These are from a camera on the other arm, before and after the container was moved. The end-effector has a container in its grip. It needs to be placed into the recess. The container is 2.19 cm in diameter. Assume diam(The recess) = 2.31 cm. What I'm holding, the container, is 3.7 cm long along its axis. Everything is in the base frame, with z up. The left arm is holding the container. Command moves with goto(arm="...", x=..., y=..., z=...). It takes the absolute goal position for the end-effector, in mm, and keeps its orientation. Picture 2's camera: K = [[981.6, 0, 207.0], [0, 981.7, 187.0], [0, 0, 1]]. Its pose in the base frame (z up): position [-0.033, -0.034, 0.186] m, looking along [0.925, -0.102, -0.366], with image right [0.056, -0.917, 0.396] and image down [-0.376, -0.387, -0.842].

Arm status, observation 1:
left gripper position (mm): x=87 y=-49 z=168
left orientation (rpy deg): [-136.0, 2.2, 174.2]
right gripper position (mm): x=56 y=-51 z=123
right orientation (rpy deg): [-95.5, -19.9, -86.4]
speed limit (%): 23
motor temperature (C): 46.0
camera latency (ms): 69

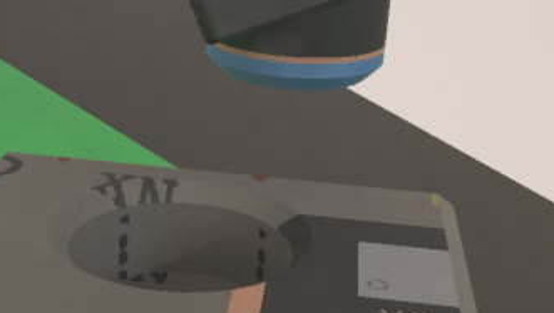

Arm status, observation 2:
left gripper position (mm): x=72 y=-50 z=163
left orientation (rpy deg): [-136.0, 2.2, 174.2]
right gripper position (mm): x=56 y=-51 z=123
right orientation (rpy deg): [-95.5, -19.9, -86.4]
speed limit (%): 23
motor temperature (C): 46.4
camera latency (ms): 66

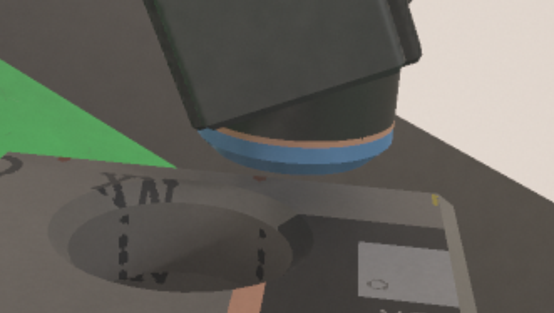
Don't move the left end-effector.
goto(arm="left", x=72, y=-50, z=163)
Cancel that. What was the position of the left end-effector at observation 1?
x=87 y=-49 z=168
